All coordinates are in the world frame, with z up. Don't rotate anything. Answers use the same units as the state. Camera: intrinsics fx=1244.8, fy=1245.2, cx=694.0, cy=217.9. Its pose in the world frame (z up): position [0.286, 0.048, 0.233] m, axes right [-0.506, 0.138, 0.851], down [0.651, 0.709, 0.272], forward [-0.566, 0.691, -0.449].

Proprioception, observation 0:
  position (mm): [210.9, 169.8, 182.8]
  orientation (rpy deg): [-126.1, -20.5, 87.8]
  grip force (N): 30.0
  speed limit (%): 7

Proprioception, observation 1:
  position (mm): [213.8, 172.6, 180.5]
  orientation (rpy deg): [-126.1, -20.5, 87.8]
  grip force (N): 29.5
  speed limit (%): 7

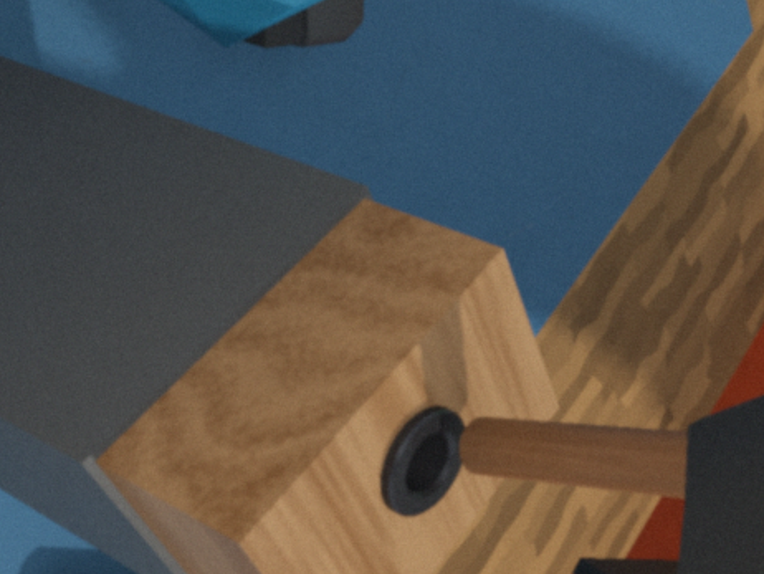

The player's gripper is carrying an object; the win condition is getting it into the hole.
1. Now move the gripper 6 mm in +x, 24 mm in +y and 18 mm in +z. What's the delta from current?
[6.0, 24.0, 18.0]
